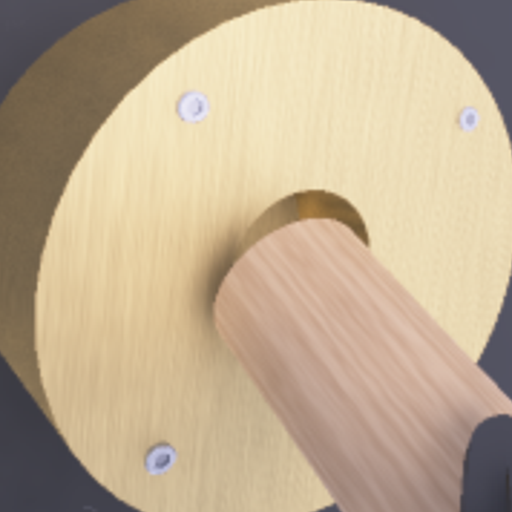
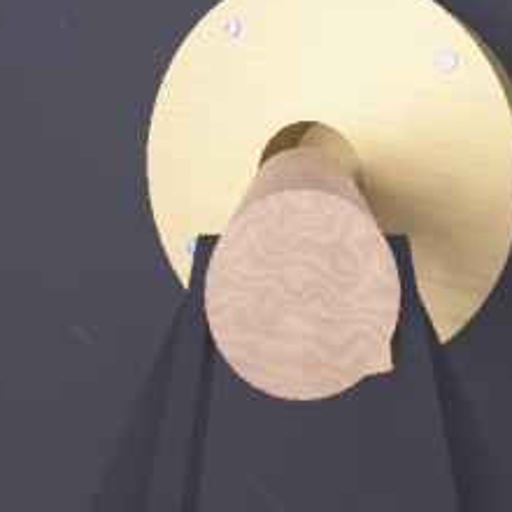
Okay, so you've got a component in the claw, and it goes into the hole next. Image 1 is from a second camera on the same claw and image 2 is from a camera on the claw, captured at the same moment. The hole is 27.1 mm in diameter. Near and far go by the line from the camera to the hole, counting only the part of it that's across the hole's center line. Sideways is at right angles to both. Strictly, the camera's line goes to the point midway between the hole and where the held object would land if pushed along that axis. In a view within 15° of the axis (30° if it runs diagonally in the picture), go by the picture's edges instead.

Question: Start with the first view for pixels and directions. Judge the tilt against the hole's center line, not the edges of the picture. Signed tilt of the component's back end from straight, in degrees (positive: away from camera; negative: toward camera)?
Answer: +14°
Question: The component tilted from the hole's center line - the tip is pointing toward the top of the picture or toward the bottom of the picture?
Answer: up
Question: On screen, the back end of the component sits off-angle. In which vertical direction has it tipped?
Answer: Down
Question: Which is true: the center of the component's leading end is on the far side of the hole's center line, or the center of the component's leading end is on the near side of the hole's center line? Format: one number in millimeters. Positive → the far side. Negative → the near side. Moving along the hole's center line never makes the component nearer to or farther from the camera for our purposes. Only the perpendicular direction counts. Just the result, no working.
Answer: -4.1
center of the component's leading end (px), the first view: (290, 284)
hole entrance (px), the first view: (304, 266)
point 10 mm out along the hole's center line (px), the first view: (336, 284)
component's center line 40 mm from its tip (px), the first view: (436, 466)
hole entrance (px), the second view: (308, 178)
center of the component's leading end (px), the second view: (302, 206)
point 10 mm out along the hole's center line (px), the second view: (293, 184)
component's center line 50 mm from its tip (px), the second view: (302, 261)
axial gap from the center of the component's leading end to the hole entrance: 4.7 mm
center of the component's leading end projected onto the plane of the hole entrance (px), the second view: (309, 203)
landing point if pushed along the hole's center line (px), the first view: (275, 276)
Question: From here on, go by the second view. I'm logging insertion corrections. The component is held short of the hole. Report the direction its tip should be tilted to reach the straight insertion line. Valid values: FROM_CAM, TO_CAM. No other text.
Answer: TO_CAM
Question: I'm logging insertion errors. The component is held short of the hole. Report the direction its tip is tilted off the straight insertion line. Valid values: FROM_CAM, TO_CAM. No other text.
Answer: FROM_CAM
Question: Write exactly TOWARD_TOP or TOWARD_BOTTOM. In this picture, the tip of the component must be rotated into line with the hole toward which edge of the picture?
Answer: TOWARD_BOTTOM
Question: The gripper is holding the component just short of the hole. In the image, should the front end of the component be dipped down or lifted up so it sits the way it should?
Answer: down
